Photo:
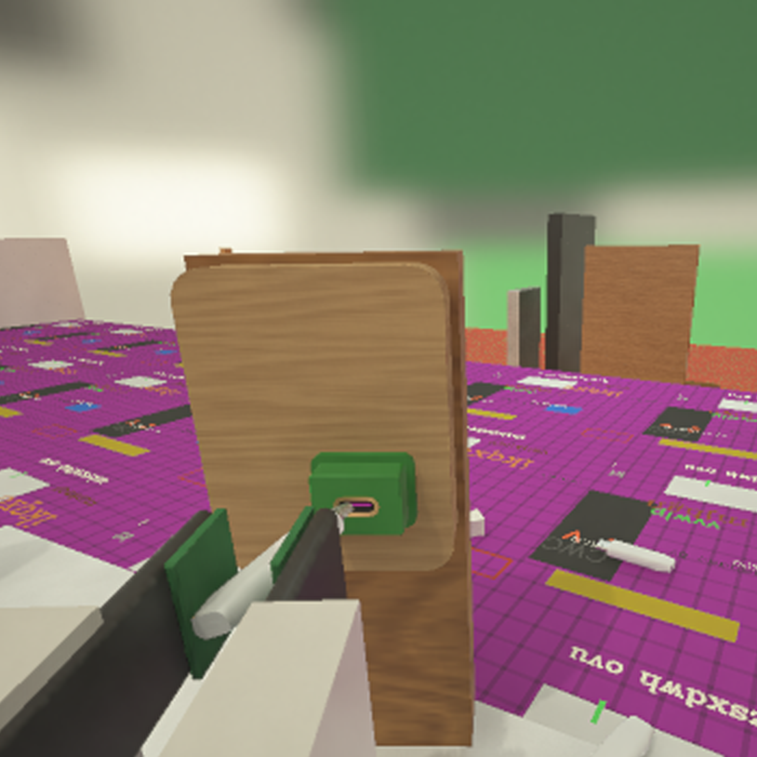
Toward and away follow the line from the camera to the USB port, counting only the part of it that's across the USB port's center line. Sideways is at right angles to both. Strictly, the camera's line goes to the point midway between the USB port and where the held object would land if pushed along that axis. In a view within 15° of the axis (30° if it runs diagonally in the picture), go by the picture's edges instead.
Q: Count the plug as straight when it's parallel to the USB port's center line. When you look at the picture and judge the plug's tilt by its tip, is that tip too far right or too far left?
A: The tip is too far right.

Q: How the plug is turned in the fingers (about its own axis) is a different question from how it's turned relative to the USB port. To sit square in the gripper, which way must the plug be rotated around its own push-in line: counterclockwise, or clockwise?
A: It must be rotated clockwise, by 27 degrees.

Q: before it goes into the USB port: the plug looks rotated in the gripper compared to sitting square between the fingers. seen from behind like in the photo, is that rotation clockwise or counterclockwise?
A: counterclockwise

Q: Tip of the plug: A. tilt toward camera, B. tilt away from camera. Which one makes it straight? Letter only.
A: B

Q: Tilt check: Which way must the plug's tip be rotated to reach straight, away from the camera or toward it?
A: The tip must be rotated 10° away from the camera.

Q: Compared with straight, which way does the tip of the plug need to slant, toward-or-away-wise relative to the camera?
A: Away from the camera

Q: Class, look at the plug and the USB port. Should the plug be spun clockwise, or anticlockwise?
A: clockwise

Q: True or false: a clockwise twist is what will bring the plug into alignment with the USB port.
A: True

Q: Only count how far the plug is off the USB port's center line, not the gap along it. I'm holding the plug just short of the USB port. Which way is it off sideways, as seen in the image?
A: Left.

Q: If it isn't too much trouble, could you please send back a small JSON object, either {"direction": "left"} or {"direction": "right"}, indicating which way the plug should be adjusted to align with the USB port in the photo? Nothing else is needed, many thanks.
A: {"direction": "right"}

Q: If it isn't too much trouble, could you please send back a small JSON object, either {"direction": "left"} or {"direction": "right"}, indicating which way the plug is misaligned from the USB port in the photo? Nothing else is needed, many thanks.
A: {"direction": "left"}
